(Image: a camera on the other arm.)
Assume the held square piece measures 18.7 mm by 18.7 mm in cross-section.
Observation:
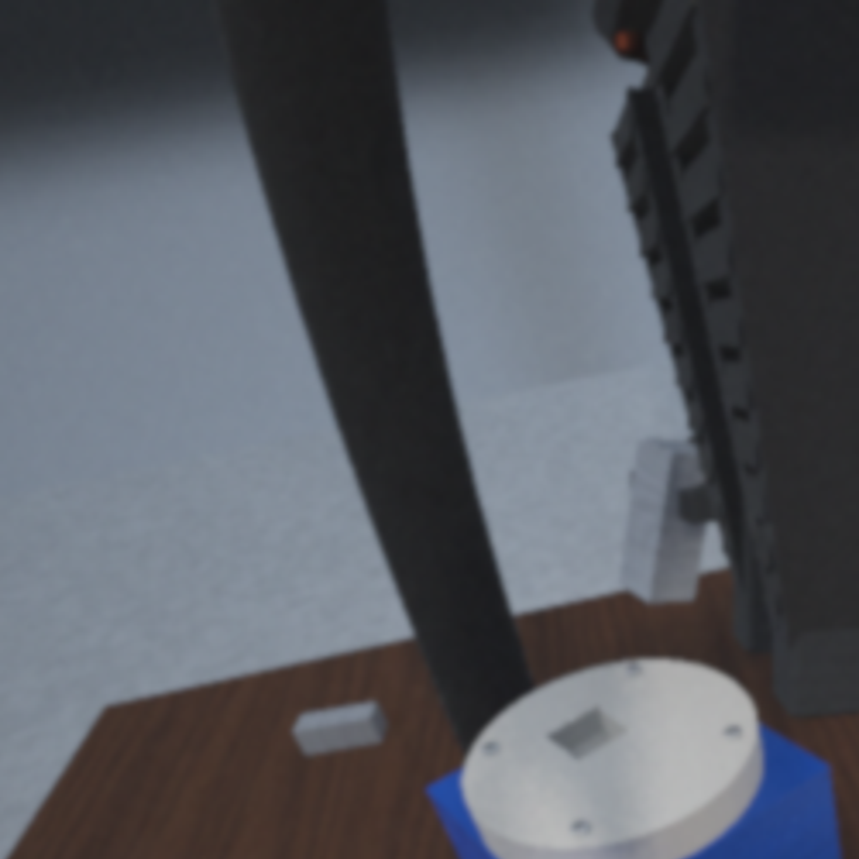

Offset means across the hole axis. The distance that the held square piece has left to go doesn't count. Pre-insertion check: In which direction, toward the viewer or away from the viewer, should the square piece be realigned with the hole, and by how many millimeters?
Toward the viewer, 17.8 mm
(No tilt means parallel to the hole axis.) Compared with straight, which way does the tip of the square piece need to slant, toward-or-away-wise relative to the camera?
Away from the camera
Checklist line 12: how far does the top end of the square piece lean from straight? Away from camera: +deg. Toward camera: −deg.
6.8°
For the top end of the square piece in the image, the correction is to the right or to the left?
left
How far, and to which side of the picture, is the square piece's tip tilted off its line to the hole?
21.9° to the left
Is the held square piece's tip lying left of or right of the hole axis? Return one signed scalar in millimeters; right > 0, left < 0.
35.6
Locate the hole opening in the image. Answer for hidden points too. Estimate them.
(587,732)
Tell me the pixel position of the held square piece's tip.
(656,592)
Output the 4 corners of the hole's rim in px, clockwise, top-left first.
(546,734), (597,706), (629,729), (577,759)
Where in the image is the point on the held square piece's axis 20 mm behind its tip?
(665,535)
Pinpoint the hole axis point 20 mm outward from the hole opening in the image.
(572,685)
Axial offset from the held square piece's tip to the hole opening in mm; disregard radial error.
36.3 mm
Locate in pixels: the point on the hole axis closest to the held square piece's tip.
(558,643)
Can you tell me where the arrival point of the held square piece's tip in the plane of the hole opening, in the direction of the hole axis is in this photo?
(677,679)
